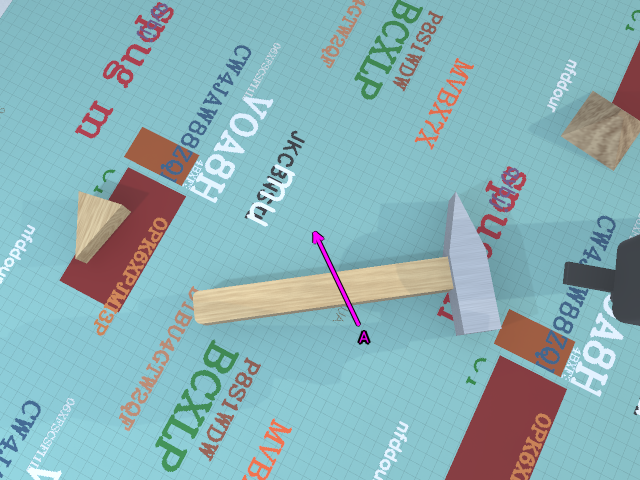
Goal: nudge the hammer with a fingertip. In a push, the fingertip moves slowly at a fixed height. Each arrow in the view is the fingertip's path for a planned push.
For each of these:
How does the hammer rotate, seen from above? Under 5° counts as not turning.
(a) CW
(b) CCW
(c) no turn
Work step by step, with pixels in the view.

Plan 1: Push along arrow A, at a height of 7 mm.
Center of mass: (451, 277)
Path: (358, 324) to (315, 233)
Looking along the push, its line passes 83 mm left of the center of mass.
Pushing on the left turns it clockwise.
Answer: a
